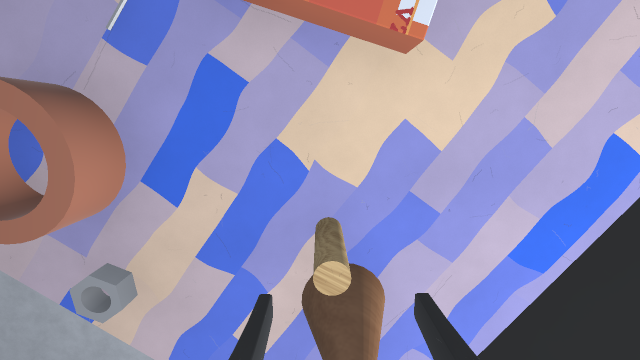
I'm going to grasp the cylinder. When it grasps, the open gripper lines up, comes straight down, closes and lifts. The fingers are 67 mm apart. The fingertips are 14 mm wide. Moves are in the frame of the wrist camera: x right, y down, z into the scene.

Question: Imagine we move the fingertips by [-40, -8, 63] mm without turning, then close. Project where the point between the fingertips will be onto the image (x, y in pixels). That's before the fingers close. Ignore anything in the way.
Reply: [278, 253]

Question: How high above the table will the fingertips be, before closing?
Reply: 43 mm

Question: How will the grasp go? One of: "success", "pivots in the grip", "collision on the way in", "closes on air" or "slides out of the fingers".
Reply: collision on the way in

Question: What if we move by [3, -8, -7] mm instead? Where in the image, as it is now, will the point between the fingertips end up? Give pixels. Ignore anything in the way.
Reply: [350, 292]

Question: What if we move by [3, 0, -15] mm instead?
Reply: [354, 320]
